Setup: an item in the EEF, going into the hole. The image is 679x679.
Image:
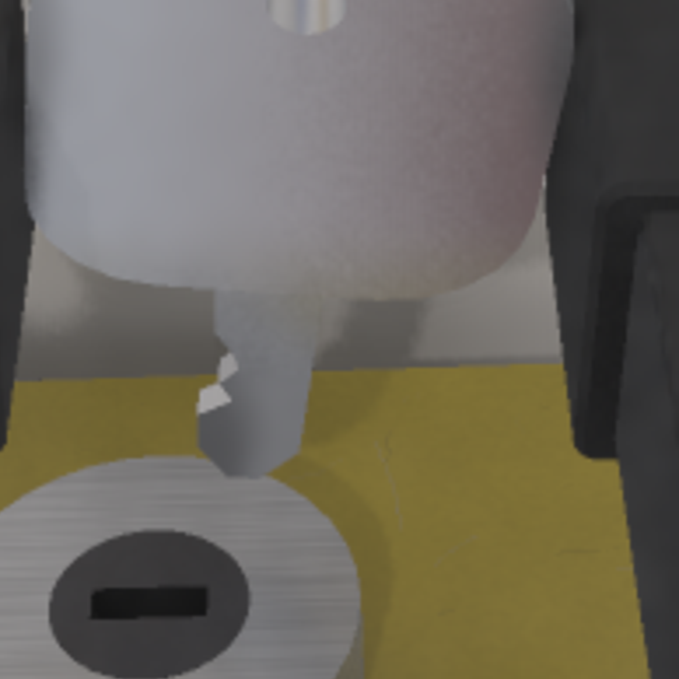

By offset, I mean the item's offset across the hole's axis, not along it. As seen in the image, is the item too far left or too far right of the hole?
Too far right
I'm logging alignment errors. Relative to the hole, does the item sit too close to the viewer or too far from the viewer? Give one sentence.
It sits too far from the viewer.
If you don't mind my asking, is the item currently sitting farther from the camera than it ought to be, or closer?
farther
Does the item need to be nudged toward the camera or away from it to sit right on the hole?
Toward it
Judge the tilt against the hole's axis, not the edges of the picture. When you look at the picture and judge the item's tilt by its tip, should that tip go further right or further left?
The tip should go further right.
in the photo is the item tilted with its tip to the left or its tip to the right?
left
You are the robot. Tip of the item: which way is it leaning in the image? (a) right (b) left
b
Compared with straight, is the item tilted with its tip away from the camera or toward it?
It's tilted with its tip away from the camera.
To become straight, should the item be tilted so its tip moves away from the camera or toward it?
It should be tilted so its tip moves toward the camera.
